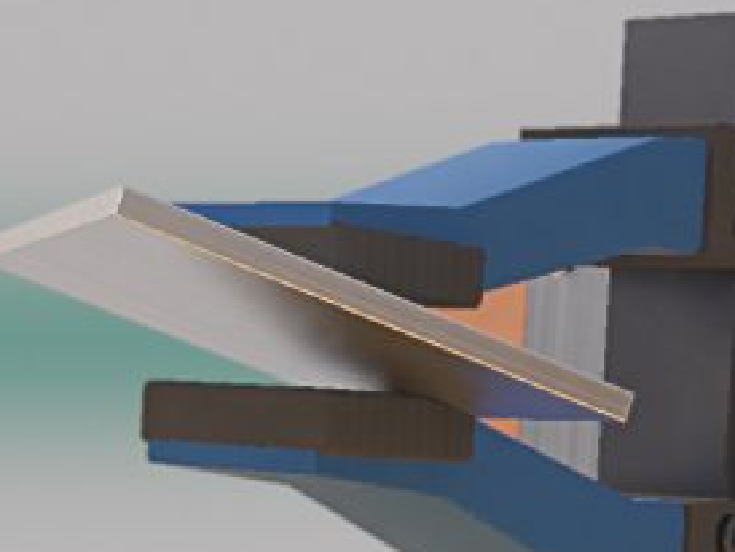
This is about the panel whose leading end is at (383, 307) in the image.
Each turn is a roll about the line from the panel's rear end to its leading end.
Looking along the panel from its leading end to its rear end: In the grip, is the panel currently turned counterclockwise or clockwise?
clockwise
